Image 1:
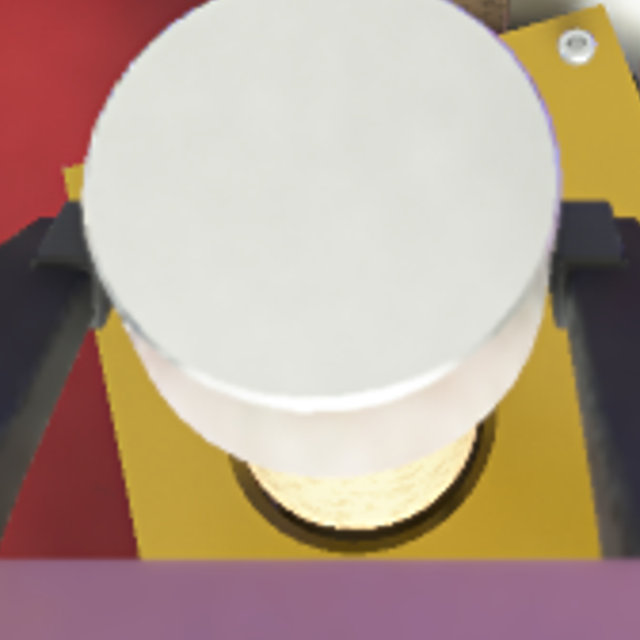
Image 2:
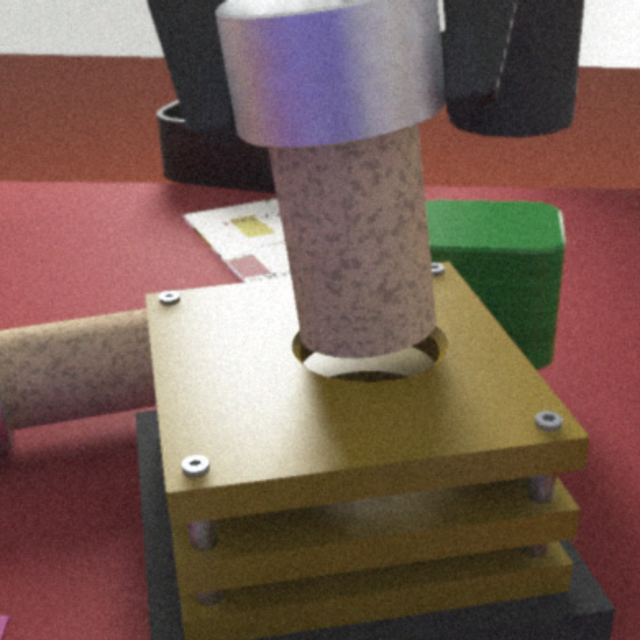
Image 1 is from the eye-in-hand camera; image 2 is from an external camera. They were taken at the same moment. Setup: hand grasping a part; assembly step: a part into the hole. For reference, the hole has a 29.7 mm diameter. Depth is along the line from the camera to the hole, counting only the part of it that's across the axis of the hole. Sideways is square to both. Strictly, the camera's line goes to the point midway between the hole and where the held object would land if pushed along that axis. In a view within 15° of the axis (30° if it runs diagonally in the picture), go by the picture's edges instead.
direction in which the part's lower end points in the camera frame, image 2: [0.16, 0.86, 0.48]

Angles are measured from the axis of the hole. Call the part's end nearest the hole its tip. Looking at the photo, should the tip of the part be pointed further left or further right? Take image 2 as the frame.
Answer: It should be pointed further left.

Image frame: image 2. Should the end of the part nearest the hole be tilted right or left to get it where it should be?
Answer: left
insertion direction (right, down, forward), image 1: [0.11, 0.44, 0.89]
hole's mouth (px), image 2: [369, 343]
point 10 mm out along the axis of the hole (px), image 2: [369, 300]
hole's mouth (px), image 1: [360, 414]
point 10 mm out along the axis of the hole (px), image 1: [346, 390]
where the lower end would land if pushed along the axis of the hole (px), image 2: [367, 342]
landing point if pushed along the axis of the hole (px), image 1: [362, 416]

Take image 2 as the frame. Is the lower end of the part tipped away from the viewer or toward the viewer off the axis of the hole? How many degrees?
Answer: toward, 0.5 deg
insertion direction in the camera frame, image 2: [0.04, 0.86, 0.50]
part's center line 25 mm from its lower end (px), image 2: [353, 212]
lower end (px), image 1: [357, 406]
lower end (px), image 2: [367, 325]
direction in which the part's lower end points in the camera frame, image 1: [0.00, 0.44, 0.90]

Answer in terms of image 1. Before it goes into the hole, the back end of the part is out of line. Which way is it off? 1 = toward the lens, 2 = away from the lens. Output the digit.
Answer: 1

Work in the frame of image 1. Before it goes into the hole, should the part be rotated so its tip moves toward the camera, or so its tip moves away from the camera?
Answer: It should be rotated so its tip moves toward the camera.
